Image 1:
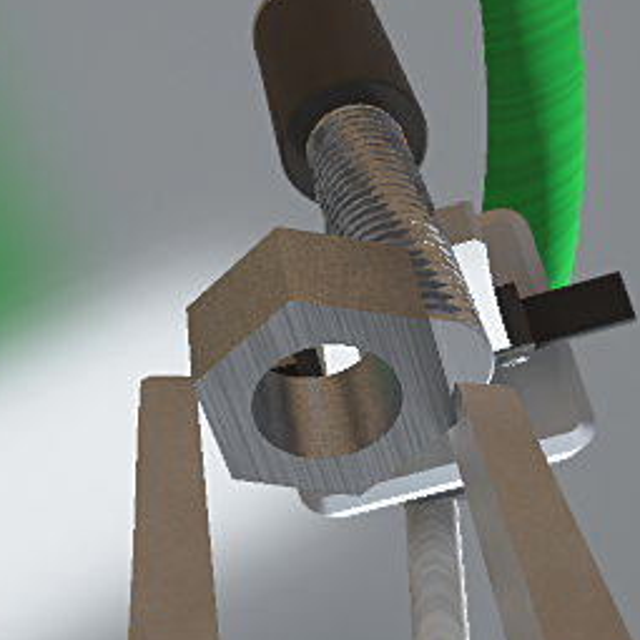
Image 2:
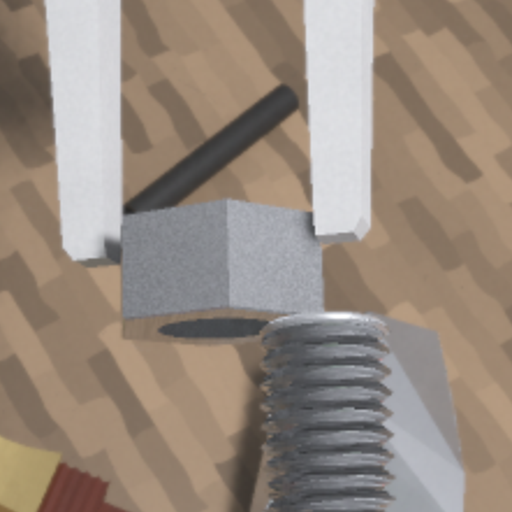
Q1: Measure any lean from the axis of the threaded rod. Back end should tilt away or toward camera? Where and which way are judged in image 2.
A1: away
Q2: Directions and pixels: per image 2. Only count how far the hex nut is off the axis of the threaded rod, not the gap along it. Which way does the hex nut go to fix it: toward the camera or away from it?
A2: Toward the camera, 11.7 mm.
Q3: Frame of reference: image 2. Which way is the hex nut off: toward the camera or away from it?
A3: Away from the camera, 11.7 mm.
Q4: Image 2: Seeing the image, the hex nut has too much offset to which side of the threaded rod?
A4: The left
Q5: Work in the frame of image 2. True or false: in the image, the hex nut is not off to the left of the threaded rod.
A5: False
